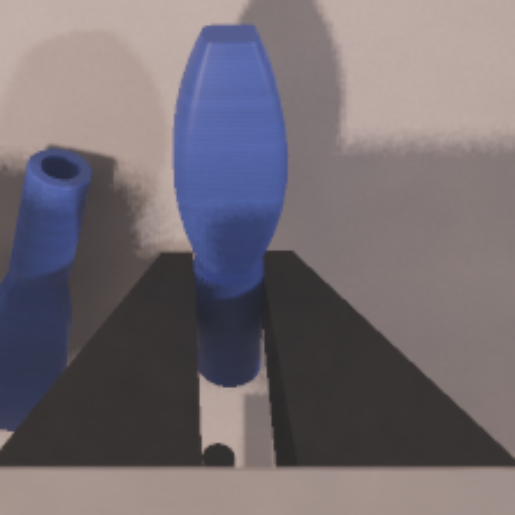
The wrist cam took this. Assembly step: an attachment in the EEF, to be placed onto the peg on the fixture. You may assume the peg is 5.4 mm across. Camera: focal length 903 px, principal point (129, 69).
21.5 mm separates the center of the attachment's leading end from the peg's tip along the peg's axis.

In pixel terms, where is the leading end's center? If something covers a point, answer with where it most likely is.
(228, 363)
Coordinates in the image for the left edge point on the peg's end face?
(201, 456)
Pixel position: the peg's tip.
(218, 457)
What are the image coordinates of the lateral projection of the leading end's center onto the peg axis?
(218, 363)
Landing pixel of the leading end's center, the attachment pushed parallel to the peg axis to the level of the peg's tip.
(228, 457)
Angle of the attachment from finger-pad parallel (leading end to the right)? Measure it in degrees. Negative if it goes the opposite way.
0
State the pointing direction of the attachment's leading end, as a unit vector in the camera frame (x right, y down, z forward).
[0.05, 0.87, 0.49]
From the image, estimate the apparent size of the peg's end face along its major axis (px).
33 px
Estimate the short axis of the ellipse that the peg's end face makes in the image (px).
28 px
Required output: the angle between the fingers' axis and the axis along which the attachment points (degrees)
90°
